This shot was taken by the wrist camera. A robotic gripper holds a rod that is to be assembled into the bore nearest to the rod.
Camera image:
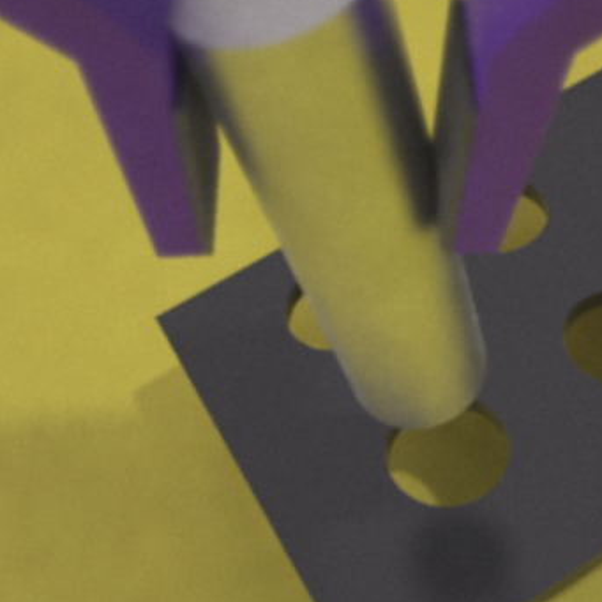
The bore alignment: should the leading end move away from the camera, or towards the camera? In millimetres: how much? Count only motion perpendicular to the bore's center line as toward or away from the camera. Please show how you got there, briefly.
Leading end at (417, 364), bore at (446, 447)
Gap along the axis ≈ 30.0 mm
Pushed straight in, it lands at (441, 475)
Its miss has a component of 26.0 px towards the camera
Scale that way ≈ 6.03 px/mm
Offset = 26.0 / 6.03 = 4.3 mm
So: 4.3 mm away
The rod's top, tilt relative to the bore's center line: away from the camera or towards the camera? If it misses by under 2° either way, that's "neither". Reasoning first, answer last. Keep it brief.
Leading end at (417, 364)
50 mm back along its center line: (315, 94)
If it were straight, that would be at (349, 58)
The difference has a component of 25.1 px towards the camera
At about 6.95 px/mm, that's 25.1 / 6.95 = 3.6 mm
Its top leans asin(3.6 / 50) = 4° that way, so its leading end points away from the camera
So: Towards
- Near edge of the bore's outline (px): (458, 505)
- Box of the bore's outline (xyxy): [385, 394, 509, 506]
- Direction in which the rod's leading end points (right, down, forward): [0.27, 0.60, 0.75]
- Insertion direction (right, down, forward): [0.20, 0.67, 0.71]
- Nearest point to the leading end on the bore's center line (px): (423, 335)
